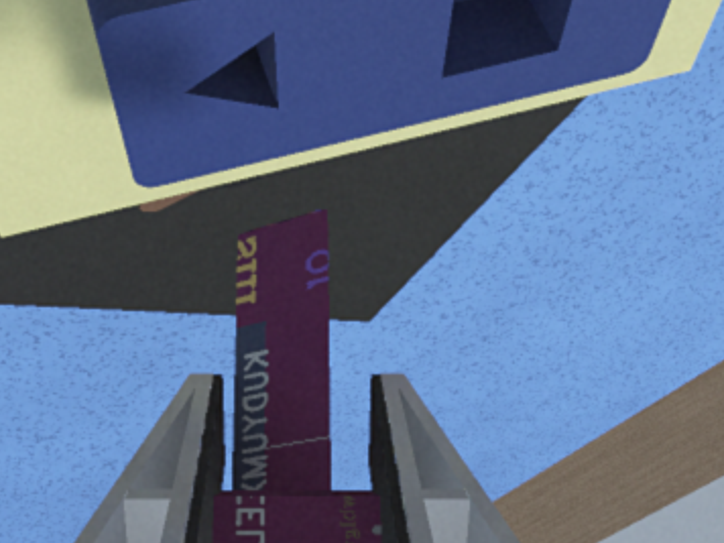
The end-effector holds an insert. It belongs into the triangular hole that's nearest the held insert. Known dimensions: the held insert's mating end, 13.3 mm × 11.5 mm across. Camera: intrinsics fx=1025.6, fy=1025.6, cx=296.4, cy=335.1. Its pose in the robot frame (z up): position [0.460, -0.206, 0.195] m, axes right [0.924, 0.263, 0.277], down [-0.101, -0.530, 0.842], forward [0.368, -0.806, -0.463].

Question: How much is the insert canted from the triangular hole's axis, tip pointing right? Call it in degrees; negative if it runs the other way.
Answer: 17
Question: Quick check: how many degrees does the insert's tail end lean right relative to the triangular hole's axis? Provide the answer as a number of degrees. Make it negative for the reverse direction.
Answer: -17
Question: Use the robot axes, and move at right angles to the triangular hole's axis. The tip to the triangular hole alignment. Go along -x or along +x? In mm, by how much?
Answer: 1 mm -x
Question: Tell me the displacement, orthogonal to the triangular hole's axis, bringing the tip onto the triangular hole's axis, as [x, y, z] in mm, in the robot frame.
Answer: [-0.5, 1.6, 0.0]
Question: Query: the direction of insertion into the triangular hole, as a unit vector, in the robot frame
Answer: [0.00, 0.00, -1.00]
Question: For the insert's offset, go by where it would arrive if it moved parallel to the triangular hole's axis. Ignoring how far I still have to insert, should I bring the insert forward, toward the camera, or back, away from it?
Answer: I should bring it forward.
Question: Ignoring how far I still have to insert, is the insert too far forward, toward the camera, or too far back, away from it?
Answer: It's too far back.
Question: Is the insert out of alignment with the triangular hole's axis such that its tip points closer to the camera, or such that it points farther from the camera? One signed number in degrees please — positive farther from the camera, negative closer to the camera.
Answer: -2
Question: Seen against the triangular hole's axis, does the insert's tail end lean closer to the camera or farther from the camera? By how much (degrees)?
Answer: 2 deg farther
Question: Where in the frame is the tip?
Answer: (296, 230)
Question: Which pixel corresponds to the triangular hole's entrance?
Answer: (246, 78)
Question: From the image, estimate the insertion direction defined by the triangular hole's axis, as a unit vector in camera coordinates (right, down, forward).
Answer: [-0.28, -0.84, 0.46]
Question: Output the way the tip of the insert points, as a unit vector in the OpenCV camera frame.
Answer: [0.00, -0.92, 0.40]
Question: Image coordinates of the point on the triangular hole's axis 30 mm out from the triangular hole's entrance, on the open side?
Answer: (305, 249)
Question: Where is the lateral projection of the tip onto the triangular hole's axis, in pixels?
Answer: (296, 222)
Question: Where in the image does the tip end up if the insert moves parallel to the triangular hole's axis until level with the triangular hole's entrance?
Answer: (247, 87)
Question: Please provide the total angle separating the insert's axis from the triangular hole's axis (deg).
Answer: 17
